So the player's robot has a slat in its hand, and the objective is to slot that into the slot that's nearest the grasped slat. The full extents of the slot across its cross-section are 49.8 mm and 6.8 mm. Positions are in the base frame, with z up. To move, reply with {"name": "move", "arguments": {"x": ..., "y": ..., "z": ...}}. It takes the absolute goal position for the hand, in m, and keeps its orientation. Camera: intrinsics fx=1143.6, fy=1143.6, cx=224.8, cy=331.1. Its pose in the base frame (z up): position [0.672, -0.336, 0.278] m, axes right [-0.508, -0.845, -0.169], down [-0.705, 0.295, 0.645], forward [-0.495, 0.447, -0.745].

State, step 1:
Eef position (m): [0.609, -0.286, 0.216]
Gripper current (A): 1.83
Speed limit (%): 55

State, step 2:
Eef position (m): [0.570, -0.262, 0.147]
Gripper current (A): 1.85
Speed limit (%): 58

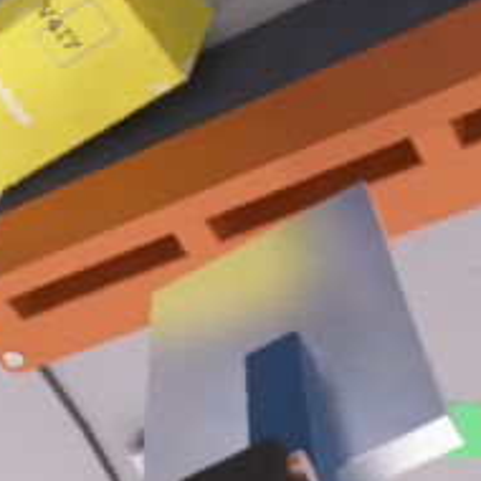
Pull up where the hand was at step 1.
[0.609, -0.286, 0.216]
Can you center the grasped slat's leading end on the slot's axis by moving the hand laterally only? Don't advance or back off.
{"name": "move", "arguments": {"x": 0.566, "y": -0.268, "z": 0.147}}
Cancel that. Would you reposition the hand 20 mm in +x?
{"name": "move", "arguments": {"x": 0.590, "y": -0.262, "z": 0.147}}
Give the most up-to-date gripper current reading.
1.85 A
